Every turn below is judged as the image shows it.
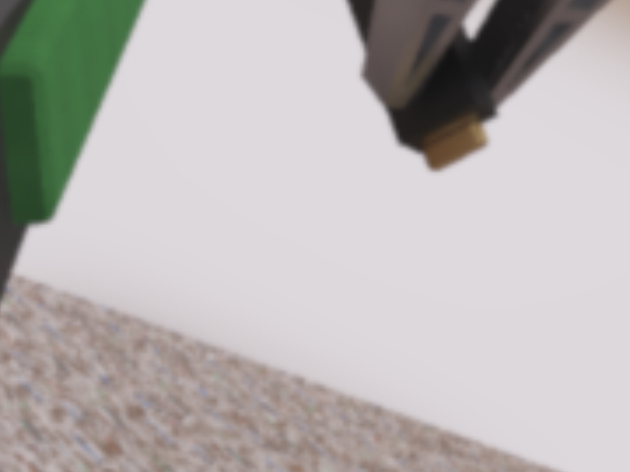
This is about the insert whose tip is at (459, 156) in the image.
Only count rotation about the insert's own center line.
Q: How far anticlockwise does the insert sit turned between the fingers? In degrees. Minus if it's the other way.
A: -24

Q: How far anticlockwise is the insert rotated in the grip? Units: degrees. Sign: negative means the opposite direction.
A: -24
